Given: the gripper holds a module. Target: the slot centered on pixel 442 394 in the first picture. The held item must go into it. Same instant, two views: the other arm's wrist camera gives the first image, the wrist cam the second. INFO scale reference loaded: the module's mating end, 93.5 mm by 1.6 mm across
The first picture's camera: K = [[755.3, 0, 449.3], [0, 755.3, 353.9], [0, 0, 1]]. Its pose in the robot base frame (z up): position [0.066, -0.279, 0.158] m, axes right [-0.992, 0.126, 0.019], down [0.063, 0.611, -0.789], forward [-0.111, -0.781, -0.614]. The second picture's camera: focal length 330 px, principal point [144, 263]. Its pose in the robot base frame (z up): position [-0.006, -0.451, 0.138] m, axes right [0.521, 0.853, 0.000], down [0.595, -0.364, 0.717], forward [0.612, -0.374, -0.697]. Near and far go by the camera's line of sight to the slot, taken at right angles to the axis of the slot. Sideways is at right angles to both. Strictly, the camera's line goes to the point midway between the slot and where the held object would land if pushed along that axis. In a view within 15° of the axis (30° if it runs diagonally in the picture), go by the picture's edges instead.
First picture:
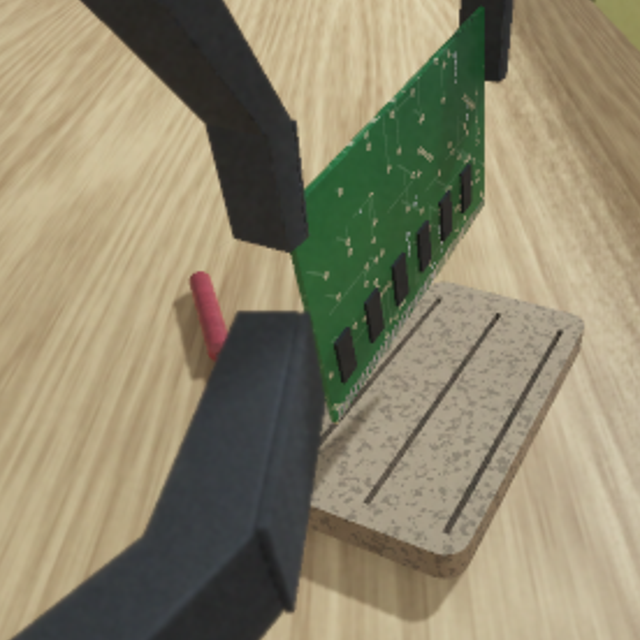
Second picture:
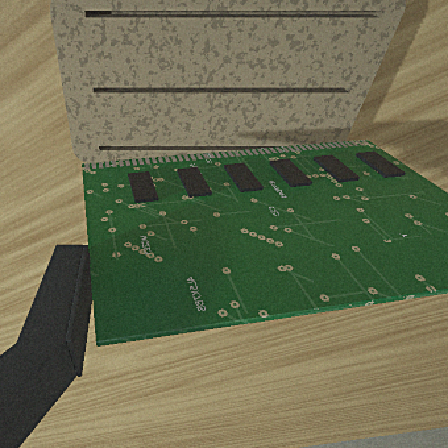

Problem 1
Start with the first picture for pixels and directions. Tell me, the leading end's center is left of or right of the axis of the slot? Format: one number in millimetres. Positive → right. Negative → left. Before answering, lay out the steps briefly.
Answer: Leading end at [418, 299], slot at [442, 394]
Gap along the axis ≈ 31.3 mm
Pushed straight in, it lands at [419, 385]
Its miss has a component of 23.6 px left
Scale that way ≈ 3.32 px/mm
Offset = 23.6 / 3.32 = 7.1 mm
So: -7.1
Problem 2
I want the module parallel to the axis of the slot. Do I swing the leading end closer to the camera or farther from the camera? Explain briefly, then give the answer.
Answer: If it were straight, the module would be seen about 56° from end-on
It's seen about 47° from end-on
Its back end leans 56 - 47 = 9° closer to the camera, so its leading end points farther from the camera
So: Closer
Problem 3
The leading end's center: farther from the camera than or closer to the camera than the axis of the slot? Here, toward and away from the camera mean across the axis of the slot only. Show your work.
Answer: The first picture: leading end at [418, 299], slot at [442, 394]
The second picture: leading end at [231, 152], slot at [221, 90]
Let g be the gap along the axis, d the offset away from the first picture's camera, and s the offset to the right in the first picture
s ≈ -7.1 mm
In the first picture it looks 26.2 mm out along the axis: 0.76 g + 0.66 d + 0.01 s = 26.2
In the second picture it looks -5.1 mm across the axis (right is positive): -0.99 d + 0.15 s = -5.1
Solving: g = 31.0 mm, d = 4.1 mm
So: Farther
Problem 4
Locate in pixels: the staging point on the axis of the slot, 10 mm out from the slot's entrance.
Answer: [443, 368]
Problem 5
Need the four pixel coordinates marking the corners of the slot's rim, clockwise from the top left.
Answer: [494, 316], [499, 317], [373, 499], [366, 496]
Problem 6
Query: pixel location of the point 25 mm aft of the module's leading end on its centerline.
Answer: [412, 227]
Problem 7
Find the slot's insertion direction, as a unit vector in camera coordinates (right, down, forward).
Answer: [-0.02, 0.79, 0.61]
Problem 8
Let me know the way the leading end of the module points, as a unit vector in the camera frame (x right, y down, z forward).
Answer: [0.03, 0.68, 0.74]
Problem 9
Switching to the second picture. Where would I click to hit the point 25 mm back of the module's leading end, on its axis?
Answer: [265, 196]
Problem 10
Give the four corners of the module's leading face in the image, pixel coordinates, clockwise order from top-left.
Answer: [89, 162], [360, 139], [357, 144], [90, 167]
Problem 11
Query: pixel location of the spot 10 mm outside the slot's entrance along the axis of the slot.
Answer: [226, 100]
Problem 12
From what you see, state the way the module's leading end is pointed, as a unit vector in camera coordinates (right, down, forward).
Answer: [-0.17, -0.69, 0.70]
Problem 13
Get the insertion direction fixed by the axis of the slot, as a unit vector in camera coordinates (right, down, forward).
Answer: [0.00, -0.72, 0.70]
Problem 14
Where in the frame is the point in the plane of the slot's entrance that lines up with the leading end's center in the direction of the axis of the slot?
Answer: [216, 113]
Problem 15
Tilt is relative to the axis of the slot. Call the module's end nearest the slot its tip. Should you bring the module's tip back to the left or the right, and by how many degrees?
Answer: The right, 9°
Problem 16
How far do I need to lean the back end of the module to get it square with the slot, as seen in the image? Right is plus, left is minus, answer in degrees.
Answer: -9°
